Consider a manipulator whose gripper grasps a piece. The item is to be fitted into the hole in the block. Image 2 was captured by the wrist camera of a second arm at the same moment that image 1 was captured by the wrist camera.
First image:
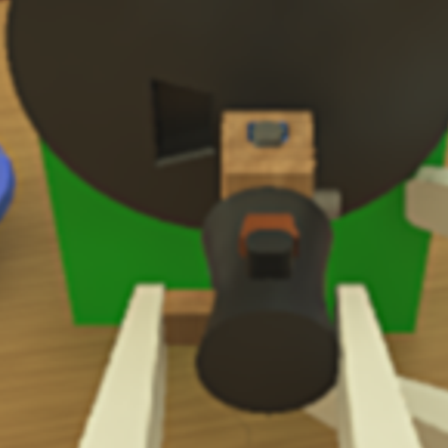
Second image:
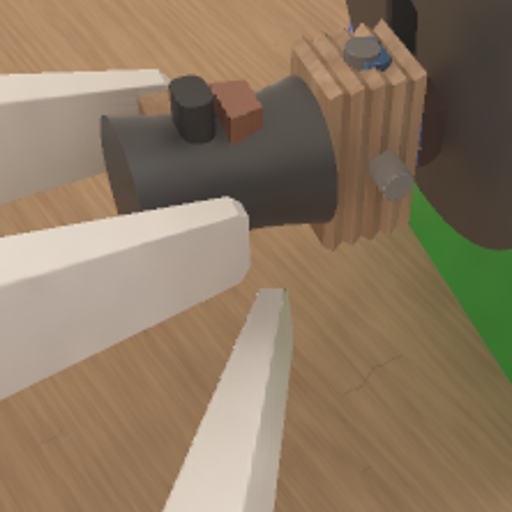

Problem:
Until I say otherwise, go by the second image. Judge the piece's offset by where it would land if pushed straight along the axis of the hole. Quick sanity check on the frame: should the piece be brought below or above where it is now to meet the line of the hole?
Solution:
Above
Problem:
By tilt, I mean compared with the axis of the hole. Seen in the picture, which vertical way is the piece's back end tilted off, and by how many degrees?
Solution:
Up, 1.6°
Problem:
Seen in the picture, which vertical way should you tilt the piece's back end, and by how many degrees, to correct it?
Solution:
Down, 1.6°
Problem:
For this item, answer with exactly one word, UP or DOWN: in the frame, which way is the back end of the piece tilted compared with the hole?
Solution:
UP
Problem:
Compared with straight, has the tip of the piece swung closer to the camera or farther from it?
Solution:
farther
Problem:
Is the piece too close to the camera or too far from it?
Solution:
Too close
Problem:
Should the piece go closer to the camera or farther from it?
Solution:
Farther
